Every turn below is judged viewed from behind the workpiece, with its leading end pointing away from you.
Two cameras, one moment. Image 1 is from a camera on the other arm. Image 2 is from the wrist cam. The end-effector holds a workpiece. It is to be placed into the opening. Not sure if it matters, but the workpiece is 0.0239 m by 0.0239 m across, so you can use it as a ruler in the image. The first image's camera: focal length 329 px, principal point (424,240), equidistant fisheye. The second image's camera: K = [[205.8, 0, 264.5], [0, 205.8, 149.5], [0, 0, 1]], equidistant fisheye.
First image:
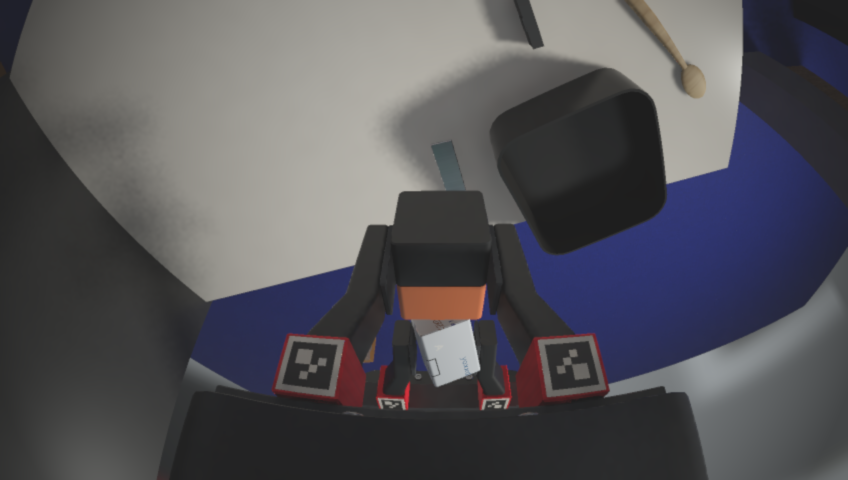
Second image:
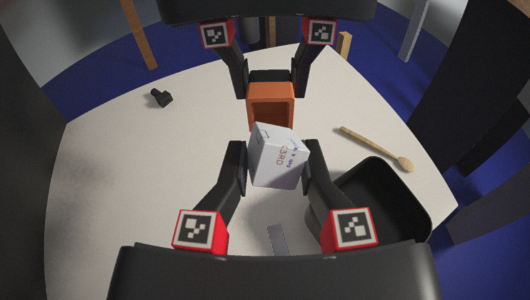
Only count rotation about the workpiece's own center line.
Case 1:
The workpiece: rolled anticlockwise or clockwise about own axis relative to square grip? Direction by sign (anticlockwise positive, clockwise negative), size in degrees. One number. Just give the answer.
-17
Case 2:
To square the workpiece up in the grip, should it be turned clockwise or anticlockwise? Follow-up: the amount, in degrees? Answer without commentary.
17° anticlockwise
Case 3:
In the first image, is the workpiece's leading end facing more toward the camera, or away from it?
Toward
